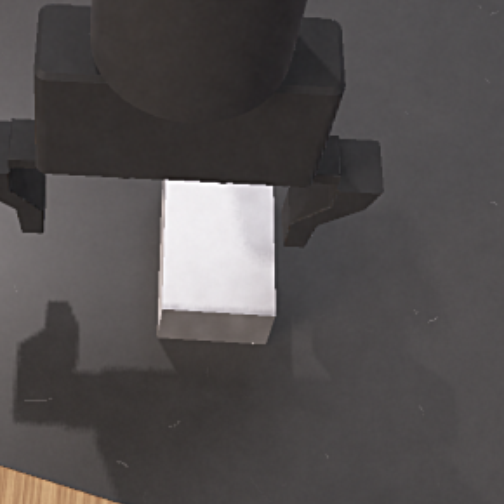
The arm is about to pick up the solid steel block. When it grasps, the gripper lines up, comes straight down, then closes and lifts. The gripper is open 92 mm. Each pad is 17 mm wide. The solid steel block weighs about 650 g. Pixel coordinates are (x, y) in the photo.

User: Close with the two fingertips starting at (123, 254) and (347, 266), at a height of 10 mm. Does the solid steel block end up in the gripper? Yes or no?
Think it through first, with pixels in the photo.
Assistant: Way in: clear.
The fingers overlap it by 16 mm from their tips.
Width at the pads: 43 mm
Once gripped, the pads press on it head-on.
Weight: about 650 g
Center of mass: (215, 247), 4 mm horizontally from the middle of where it's gripped
The pads can hold that.
Answer: Yes
